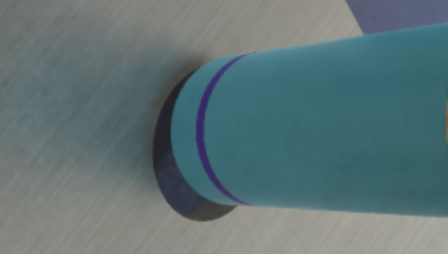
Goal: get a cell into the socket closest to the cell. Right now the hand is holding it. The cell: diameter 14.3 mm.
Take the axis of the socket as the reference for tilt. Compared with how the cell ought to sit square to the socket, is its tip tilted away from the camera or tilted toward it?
Away from the camera

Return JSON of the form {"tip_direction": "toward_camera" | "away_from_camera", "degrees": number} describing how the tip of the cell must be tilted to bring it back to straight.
{"tip_direction": "toward_camera", "degrees": 9}

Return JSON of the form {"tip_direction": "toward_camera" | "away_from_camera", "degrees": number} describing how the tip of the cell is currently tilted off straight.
{"tip_direction": "away_from_camera", "degrees": 9}

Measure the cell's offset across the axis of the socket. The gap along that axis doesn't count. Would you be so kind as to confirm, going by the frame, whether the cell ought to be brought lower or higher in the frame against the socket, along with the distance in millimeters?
Lower, 1.4 mm

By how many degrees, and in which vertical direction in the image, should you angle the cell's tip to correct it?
5° up

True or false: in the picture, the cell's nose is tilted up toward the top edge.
False

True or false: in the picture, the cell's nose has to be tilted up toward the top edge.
True
